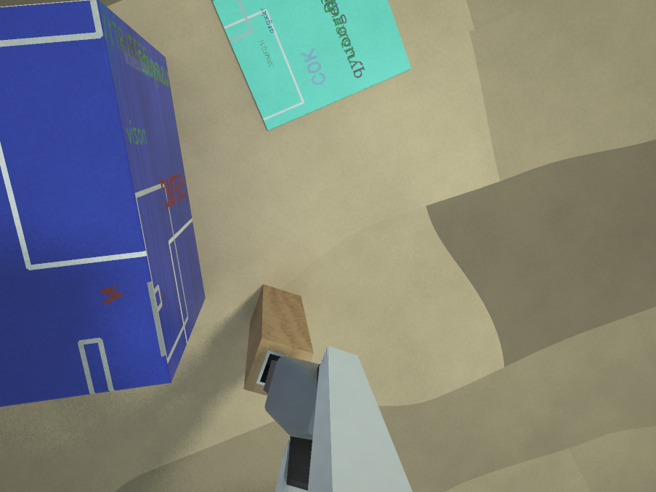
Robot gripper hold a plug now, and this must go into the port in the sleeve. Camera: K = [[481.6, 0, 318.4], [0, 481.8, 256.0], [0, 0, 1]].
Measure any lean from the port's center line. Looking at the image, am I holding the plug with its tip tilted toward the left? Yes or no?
Yes
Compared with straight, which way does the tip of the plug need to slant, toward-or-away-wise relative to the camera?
Toward the camera
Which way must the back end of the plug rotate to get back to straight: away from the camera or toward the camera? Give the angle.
Away from the camera, 13°
